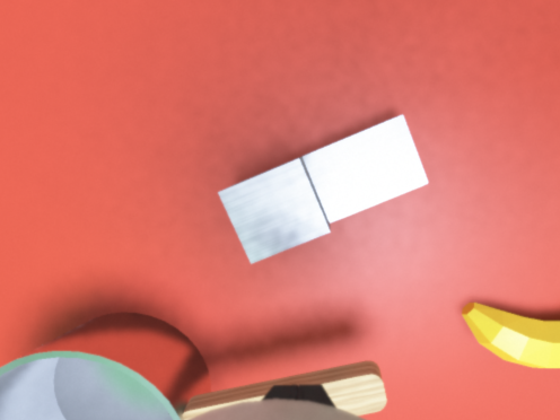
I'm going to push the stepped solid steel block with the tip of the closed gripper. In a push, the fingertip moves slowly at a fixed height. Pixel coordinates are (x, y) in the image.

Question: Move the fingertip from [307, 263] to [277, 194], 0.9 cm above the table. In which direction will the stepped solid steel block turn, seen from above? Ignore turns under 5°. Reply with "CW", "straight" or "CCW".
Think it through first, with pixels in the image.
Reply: In the image, it goes mostly up.
The center of mass is at [309, 193].
The push's line passes left of the center of mass.
Pushing up, left of the center of mass, turns it clockwise.
Answer: CW
